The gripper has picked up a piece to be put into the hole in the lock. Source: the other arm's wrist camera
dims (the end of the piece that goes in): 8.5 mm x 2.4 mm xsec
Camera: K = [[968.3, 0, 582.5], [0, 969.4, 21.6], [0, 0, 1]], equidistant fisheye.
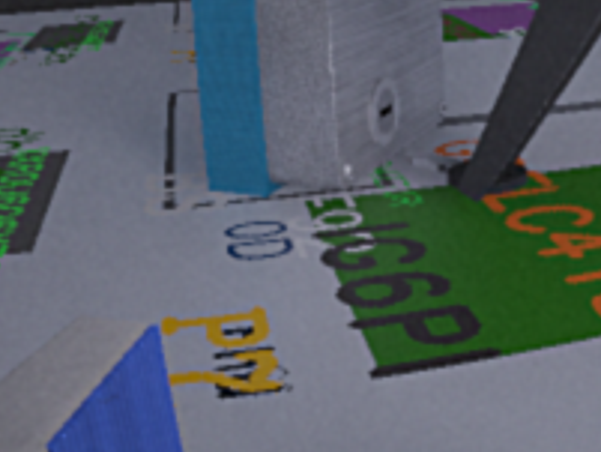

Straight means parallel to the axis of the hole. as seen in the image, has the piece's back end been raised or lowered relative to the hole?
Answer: it's been lowered.

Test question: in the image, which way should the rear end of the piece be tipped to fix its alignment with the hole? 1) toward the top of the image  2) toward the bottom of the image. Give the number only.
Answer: 1

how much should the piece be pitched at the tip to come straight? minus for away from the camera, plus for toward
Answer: +15°

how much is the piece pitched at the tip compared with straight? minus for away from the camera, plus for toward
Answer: -15°

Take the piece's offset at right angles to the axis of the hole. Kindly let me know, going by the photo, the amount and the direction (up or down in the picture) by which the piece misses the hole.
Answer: Down, 14 mm

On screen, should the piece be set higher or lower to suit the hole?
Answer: higher

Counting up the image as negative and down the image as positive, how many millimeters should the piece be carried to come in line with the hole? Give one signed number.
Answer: -14 mm
